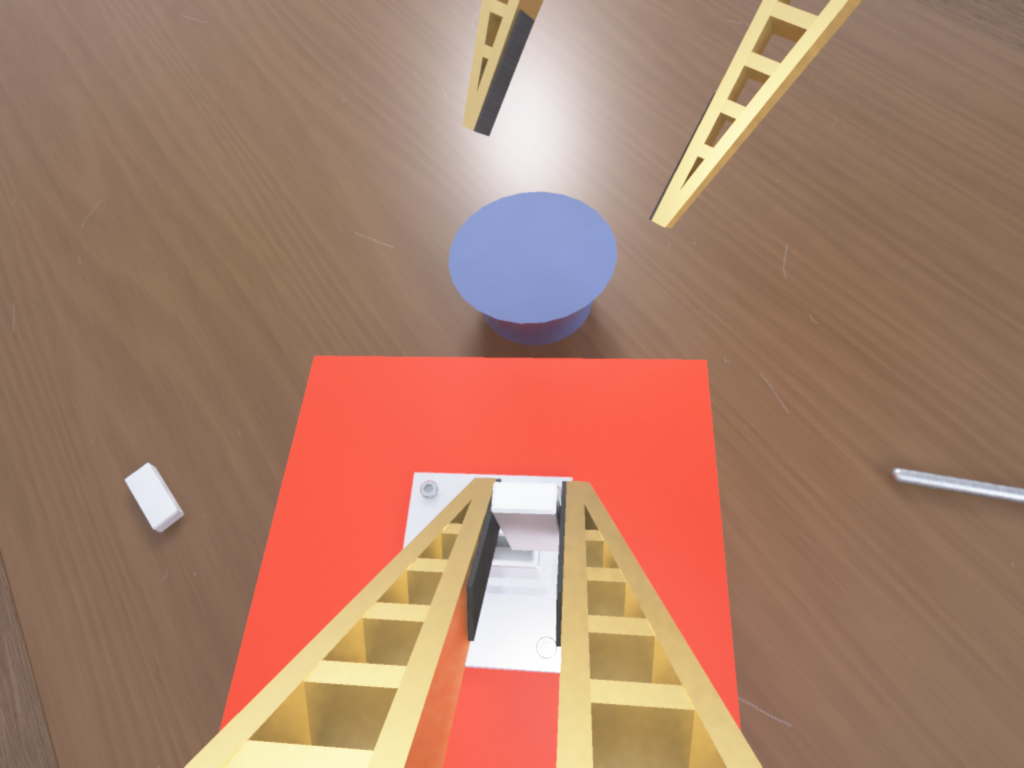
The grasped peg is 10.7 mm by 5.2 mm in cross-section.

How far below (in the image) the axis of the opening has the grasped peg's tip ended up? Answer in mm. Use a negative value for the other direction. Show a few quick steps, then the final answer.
Tip at (537,538), opening at (509,547)
Gap along the axis ≈ 19.1 mm
Pushed straight in, it lands at (542,560)
Its miss has a component of 13.4 px toward the bottom of the picture
Scale that way ≈ 4.31 px/mm
Offset = 13.4 / 4.31 = 3.1 mm
=> 3.1

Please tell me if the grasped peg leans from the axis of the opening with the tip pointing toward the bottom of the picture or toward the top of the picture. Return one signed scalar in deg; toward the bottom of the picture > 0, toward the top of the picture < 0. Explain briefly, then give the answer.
Tip at (537,538)
20 mm back along its center line: (528,510)
If it were straight, that would be at (531,509)
The difference has a component of 1.5 px toward the bottom of the picture
At about 5.49 px/mm, that's 1.5 / 5.49 = 0.3 mm
Its tail end leans asin(0.3 / 20) = 1° that way, so its tip points toward the top of the picture
=> -1

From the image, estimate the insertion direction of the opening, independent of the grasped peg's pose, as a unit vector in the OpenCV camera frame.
[0.09, 0.48, 0.87]

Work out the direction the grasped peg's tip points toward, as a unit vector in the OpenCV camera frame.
[0.12, 0.46, 0.88]
